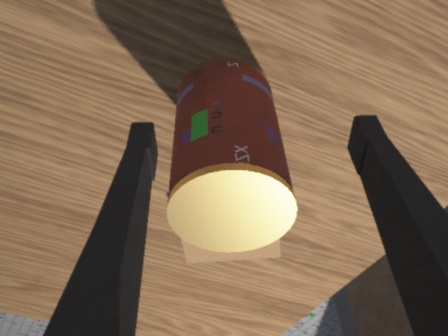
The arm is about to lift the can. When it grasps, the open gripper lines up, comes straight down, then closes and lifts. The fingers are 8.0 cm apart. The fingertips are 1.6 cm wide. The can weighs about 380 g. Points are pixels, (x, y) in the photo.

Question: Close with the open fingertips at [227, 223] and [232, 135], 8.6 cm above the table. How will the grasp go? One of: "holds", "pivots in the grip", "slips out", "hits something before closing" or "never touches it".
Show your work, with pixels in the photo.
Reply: Way in: clear.
The fingers overlap it by 2.4 cm from their tips.
Width at the pads: 7.3 cm
Once gripped, the pads press on it head-on.
Weight: about 380 g
Center of mass: [227, 146], 0.1 cm horizontally from the middle of where it's gripped
The pads can hold that.
Answer: holds
